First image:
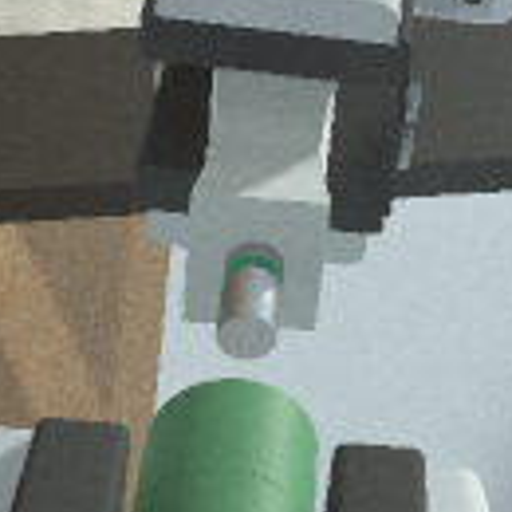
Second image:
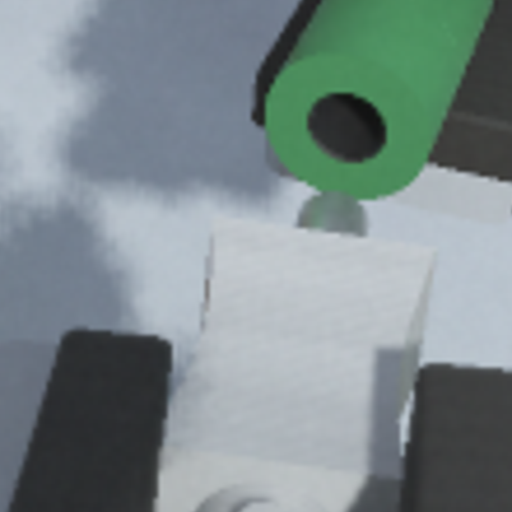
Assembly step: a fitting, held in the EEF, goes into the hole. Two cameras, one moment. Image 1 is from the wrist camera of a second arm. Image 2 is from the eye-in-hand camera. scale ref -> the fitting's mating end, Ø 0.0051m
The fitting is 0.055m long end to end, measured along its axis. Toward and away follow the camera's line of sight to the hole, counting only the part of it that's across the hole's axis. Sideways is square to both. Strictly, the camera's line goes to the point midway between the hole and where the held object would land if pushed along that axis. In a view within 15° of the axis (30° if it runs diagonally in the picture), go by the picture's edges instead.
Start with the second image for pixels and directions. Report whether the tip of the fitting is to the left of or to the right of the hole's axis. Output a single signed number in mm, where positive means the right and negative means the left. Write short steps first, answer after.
Tip at [334, 218], hole at [347, 127]
Gap along the axis ≈ 10.7 mm
Pushed straight in, it lands at [374, 133]
Its miss has a component of 27.1 px to the right
Scale that way ≈ 13.17 px/mm
Offset = 27.1 / 13.17 = 2.1 mm
=> 2.1
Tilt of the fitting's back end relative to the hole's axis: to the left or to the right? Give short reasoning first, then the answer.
Tip at [334, 218]
20 mm back along its center line: [289, 428]
If it were straight, that would be at [239, 417]
The difference has a component of 49.5 px to the right
At about 16.48 px/mm, that's 49.5 / 16.48 = 3.0 mm
Its back end leans asin(3.0 / 20) = 9° that way, so its tip points to the left
=> Right
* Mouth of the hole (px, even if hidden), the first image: [231, 449]
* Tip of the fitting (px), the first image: [246, 338]
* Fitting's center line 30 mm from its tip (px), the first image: [271, 113]
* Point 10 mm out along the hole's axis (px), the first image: [242, 366]
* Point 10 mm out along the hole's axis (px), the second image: [307, 206]
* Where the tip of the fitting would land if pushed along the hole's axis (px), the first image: [235, 426]
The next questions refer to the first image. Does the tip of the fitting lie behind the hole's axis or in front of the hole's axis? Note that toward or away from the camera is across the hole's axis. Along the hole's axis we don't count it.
In front
